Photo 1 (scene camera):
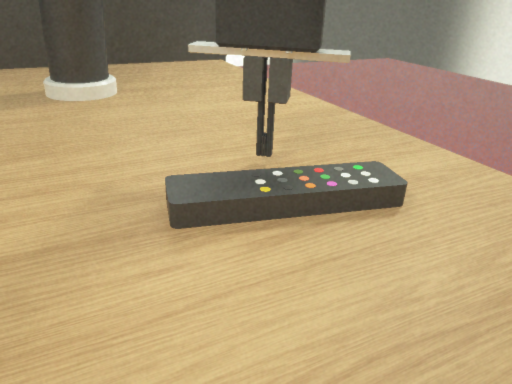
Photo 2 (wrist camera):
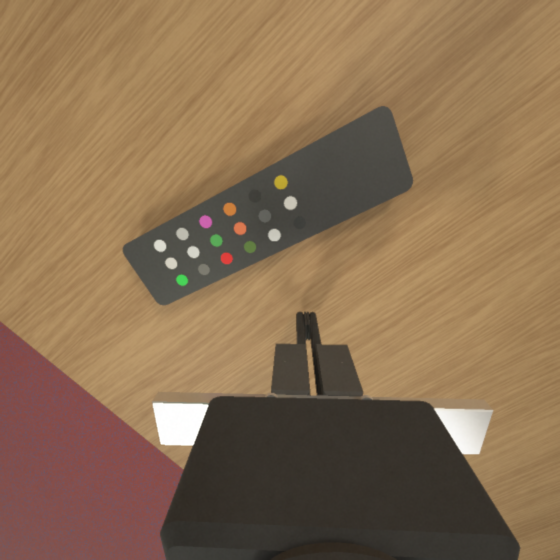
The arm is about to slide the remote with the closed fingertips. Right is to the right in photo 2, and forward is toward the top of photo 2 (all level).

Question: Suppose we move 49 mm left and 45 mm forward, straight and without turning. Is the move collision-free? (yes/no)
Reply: no

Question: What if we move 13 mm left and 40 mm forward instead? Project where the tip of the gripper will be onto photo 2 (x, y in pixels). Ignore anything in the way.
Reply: (287, 262)

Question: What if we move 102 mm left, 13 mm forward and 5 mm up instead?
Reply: (151, 302)

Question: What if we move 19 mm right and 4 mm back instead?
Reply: (333, 324)
